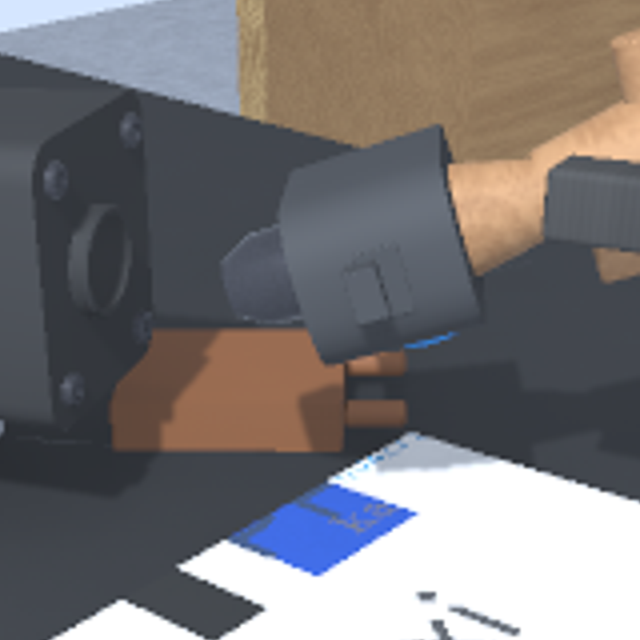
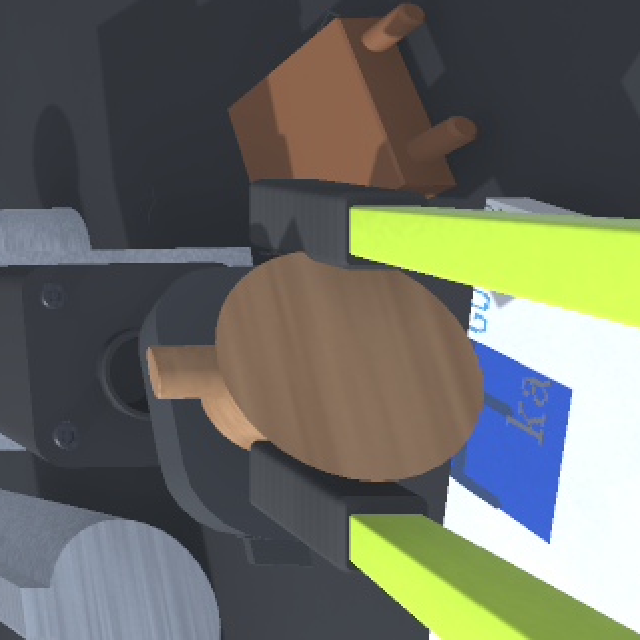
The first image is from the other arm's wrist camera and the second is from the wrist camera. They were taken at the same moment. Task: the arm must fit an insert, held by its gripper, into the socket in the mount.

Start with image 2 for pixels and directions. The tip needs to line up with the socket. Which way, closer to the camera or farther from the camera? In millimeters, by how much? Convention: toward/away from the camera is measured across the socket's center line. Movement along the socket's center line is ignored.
closer, 2.0 mm
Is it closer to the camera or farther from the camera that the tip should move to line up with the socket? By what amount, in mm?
closer, 2.0 mm
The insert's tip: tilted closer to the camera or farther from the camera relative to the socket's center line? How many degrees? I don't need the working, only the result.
farther, 20 deg
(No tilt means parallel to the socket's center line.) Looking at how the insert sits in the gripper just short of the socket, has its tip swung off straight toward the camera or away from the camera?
Its tip has swung 20° away from the camera.
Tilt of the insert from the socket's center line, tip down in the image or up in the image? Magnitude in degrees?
down, 8 deg
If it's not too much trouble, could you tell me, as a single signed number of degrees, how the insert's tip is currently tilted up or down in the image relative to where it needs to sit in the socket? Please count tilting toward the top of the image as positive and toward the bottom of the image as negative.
-8°
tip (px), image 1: (231, 288)
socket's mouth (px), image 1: (110, 261)
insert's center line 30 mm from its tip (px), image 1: (463, 220)
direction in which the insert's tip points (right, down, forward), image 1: [-0.90, 0.23, 0.38]
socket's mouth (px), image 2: (147, 374)
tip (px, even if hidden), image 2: (216, 415)
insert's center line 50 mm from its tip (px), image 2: (310, 373)
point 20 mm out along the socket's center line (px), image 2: (210, 390)
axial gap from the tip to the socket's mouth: 19.2 mm
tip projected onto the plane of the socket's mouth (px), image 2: (155, 397)
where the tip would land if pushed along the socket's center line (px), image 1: (99, 277)
